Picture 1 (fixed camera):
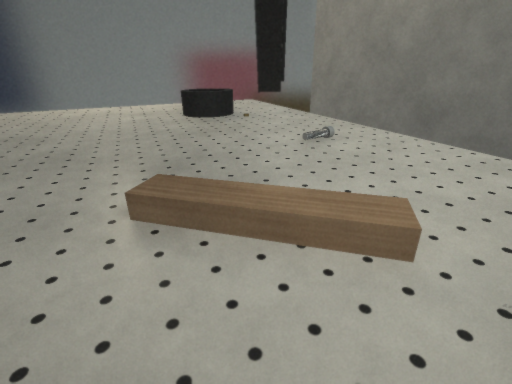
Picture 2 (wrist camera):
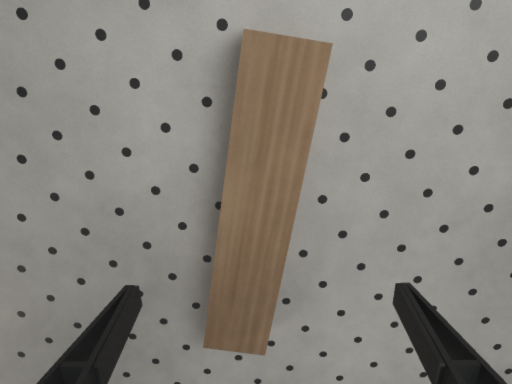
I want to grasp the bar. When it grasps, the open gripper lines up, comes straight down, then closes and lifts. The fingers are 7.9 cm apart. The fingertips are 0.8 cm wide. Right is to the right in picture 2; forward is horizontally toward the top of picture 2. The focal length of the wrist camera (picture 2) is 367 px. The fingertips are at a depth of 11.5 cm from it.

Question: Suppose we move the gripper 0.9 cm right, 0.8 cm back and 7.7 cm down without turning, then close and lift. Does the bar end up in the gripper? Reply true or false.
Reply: true

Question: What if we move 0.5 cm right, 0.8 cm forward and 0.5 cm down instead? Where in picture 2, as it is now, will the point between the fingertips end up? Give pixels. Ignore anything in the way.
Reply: [281, 261]

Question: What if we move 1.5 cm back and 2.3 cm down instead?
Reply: [265, 288]
